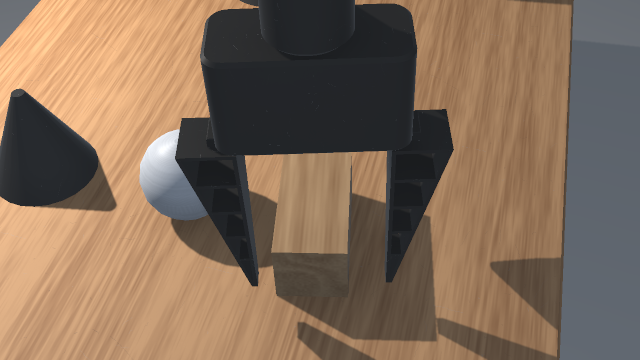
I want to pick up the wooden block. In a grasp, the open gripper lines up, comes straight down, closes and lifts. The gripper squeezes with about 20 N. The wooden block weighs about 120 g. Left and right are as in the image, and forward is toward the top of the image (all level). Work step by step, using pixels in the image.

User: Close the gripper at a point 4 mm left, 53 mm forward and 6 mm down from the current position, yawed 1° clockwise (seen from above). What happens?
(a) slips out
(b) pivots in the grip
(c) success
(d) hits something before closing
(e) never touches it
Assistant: Open fingertips: [257, 224] and [374, 221]
Their height above the table: 20 mm
Way in: clear.
The fingers overlap it by 25 mm from their tips.
Width at the pads: 47 mm
Once gripped, the pads press on it head-on.
Weight: about 120 g
Center of mass: [315, 219], 2 mm horizontally from the middle of where it's gripped
The pads can hold that.
Answer: c
